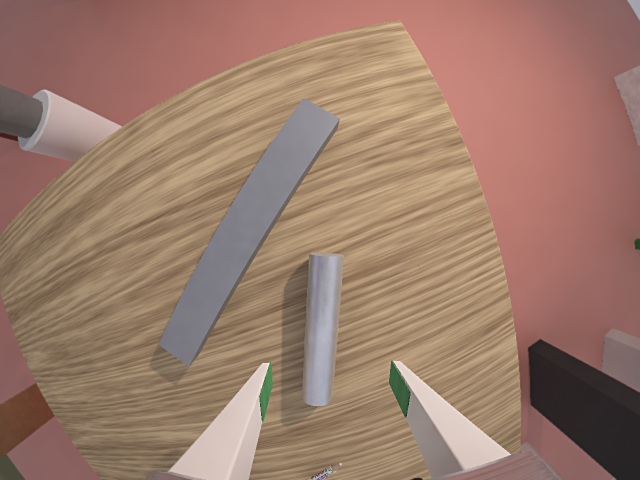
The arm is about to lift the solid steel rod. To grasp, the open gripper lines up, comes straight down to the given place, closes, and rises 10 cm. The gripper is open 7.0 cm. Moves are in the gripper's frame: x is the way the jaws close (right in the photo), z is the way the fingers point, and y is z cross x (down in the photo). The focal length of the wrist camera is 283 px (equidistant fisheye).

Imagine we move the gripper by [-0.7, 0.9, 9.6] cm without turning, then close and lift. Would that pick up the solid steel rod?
Yes.

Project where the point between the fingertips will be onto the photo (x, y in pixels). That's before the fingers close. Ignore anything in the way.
[318, 330]

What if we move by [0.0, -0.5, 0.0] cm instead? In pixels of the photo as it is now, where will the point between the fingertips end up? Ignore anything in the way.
[331, 367]

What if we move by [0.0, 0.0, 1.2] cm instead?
[330, 364]

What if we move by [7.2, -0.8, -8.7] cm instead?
[530, 439]

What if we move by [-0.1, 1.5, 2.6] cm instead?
[327, 373]

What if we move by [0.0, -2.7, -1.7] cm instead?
[334, 345]

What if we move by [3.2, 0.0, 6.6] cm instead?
[366, 332]

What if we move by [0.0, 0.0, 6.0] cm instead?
[327, 336]

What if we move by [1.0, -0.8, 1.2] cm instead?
[346, 353]
